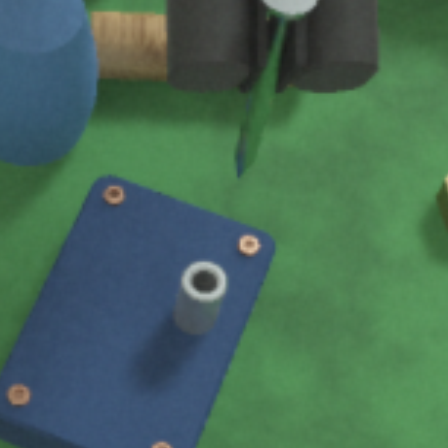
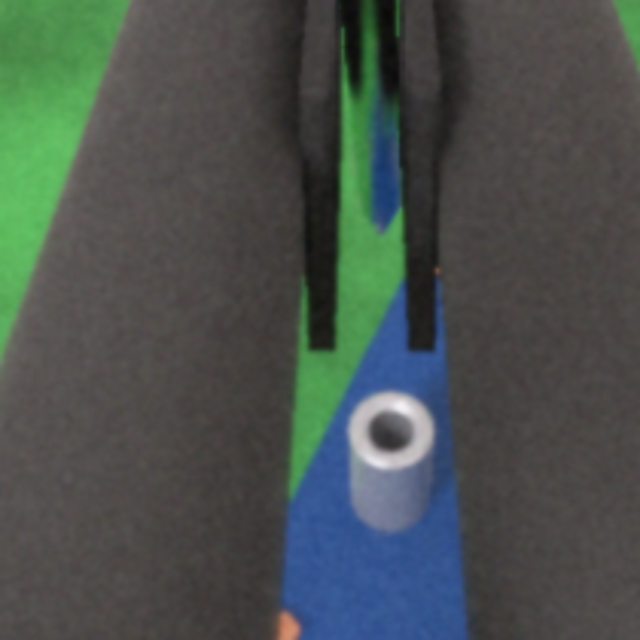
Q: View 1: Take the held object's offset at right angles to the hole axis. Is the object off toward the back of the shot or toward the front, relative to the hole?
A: Toward the back

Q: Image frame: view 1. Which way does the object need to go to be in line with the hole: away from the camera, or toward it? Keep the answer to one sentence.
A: It needs to go toward the camera.

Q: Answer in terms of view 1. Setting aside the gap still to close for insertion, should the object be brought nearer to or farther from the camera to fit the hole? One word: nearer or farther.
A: nearer

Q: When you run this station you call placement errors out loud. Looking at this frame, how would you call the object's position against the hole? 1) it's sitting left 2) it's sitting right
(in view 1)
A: 2

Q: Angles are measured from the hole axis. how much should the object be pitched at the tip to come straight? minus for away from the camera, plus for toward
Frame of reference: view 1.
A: -8°

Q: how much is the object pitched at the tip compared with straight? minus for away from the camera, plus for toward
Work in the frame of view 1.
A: +8°
